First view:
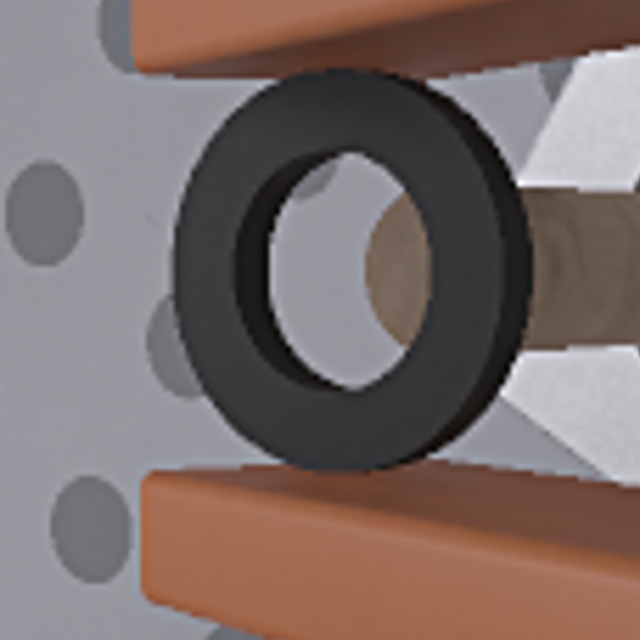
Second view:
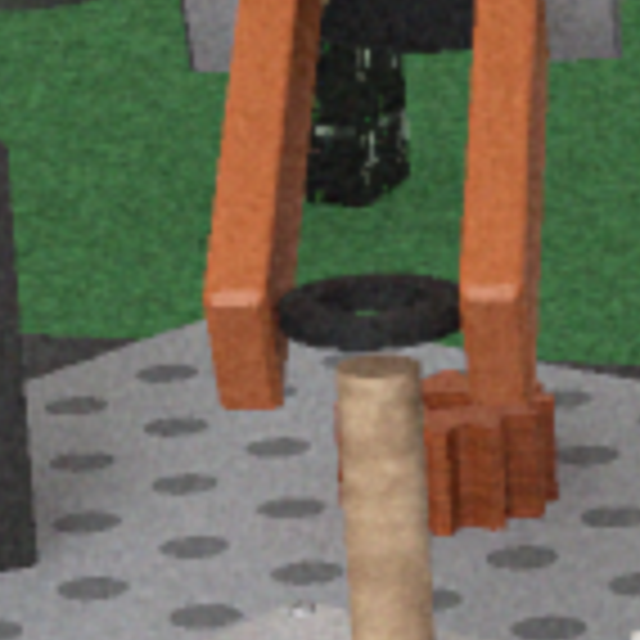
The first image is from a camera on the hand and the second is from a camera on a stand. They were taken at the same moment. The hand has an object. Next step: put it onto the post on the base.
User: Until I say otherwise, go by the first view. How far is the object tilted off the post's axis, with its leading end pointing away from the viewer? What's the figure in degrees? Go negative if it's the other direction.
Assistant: 0.0
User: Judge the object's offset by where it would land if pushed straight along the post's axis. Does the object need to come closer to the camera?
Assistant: Yes.
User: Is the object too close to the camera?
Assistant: No.
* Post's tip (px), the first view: (437, 270)
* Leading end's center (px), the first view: (363, 270)
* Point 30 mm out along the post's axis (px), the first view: (170, 274)
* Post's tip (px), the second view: (377, 366)
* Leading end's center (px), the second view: (373, 325)
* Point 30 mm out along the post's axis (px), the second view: (366, 162)
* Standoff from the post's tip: 6.6 mm
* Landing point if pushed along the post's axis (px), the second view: (376, 369)
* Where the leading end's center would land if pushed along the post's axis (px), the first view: (415, 269)
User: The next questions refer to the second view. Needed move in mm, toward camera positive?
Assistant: -1.8 mm
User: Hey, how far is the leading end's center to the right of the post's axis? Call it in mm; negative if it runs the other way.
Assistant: -0.3
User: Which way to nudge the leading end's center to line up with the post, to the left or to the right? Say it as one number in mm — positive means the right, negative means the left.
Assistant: 0.3
